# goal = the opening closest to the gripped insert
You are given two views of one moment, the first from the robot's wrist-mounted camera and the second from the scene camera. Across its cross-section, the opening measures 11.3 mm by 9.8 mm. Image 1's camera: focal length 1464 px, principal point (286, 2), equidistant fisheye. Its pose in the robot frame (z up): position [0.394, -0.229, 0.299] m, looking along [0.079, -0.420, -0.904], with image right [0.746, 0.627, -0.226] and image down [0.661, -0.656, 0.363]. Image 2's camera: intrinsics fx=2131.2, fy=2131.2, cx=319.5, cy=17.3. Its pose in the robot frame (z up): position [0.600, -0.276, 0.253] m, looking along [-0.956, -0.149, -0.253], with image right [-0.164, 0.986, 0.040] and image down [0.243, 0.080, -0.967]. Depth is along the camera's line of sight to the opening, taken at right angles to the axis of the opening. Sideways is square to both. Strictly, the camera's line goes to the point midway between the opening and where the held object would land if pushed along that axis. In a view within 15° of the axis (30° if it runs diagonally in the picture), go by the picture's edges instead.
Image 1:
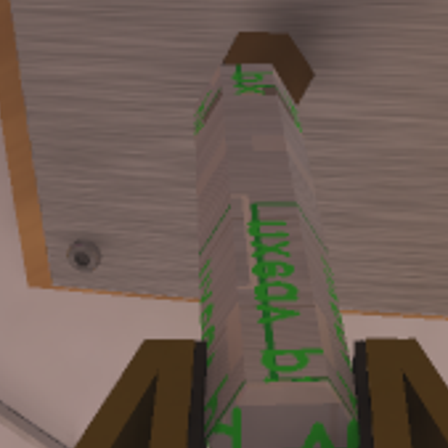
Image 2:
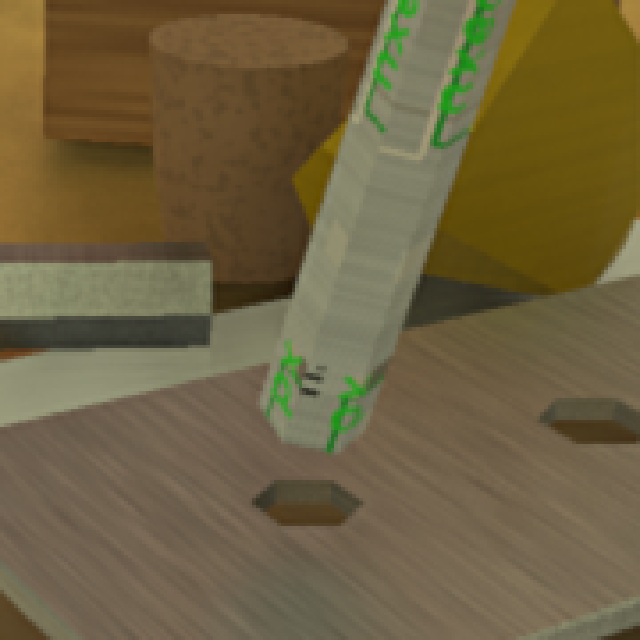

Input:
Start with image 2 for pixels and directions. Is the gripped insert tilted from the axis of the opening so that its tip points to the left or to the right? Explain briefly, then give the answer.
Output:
Tip at (311, 419)
30 mm back along its center line: (396, 165)
If it were straight, that would be at (323, 126)
The difference has a component of 73.4 px to the right
At about 10.77 px/mm, that's 73.4 / 10.77 = 6.8 mm
Its rear end leans asin(6.8 / 30) = 13° that way, so its tip points to the left
=> left
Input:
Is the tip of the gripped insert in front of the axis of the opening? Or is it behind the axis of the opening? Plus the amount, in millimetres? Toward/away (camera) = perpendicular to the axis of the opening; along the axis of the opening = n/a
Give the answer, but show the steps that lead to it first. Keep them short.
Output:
Image 2: tip at (311, 419), opening at (307, 502)
Image 1: tip at (245, 105), opening at (266, 72)
Let g be the gap along the axis, d the offset away from image 2's camera, and s the offset to the right in image 2
s ≈ 0.0 mm
In image 2 it looks 7.9 mm out along the axis: 0.89 g + 0.46 d = 7.9
In image 1 it looks -0.1 mm across the axis (right is positive): -1.0 d + 0.06 s = -0.1
Solving: g = 8.8 mm, d = 0.1 mm
=> 0.1 mm behind
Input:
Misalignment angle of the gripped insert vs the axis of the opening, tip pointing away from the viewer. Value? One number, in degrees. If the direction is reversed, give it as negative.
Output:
12
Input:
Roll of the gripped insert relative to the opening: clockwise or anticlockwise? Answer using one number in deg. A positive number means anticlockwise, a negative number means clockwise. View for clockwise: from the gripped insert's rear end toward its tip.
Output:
-4
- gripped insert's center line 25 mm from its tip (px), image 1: (257, 202)
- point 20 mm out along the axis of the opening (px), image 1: (218, 153)
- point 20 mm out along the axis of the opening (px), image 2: (315, 313)
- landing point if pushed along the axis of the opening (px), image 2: (307, 501)
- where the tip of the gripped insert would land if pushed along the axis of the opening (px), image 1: (265, 71)
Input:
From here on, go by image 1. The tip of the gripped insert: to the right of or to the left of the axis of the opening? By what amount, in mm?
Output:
0.1 mm left
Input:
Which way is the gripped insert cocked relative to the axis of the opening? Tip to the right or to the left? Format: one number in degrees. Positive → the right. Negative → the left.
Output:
-12
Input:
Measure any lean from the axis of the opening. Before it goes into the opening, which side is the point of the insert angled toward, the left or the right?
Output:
It's angled toward the left.
